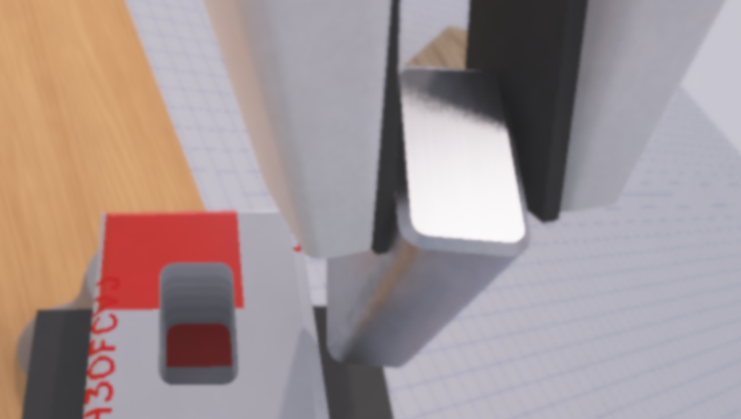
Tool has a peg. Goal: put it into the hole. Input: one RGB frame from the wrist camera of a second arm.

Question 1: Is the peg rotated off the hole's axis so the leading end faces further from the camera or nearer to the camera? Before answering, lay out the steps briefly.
If it were straight, the peg would be seen about 32° from end-on
It's seen about 21° from end-on
Its tail end leans 32 - 21 = 11° nearer to the camera, so its leading end points further from the camera
Final answer: further
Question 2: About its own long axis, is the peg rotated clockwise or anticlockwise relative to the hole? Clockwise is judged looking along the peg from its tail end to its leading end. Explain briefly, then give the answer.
Across its leading end, its midline runs from (332,293) to (398,299)
Matched to the hole, that would run from (332,297) to (397,296)
So it's rolled about 6° clockwise
Final answer: clockwise
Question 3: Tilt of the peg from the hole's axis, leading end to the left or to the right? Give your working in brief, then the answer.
Leading end at (365,296)
30 mm back along its center line: (416,214)
If it were straight, that would be at (402,166)
The difference has a component of 14.6 px to the right
At about 9.11 px/mm, that's 14.6 / 9.11 = 1.6 mm
Its tail end leans asin(1.6 / 30) = 3° that way, so its leading end points to the left
Final answer: left
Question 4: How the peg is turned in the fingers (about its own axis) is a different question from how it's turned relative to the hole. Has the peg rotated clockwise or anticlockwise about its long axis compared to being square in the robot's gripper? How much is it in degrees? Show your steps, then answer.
Across its leading end, its midline runs from (332,293) to (398,299)
Square in the fingers, that would run from (333,303) to (396,290)
So it's rolled about 17° clockwise
Final answer: 17° clockwise
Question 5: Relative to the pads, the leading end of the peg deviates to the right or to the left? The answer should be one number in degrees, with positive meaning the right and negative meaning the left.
2
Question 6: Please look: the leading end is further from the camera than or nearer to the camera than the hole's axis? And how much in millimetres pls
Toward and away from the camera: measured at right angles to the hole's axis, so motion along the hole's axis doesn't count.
5.9 mm further
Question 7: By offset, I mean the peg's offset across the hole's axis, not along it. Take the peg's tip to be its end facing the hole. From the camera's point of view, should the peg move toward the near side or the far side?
Toward the near side.
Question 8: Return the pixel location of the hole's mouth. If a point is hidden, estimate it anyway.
(197,320)
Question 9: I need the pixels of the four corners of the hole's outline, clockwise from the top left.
(160,263), (232,262), (239,384), (157,385)
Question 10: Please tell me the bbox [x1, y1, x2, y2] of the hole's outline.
[157, 262, 239, 385]
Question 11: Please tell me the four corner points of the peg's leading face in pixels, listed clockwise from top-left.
(331,236), (394,242), (402,363), (333,356)
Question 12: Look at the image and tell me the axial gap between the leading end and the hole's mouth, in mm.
4.9
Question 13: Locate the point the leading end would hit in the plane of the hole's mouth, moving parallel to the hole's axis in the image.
(360,313)
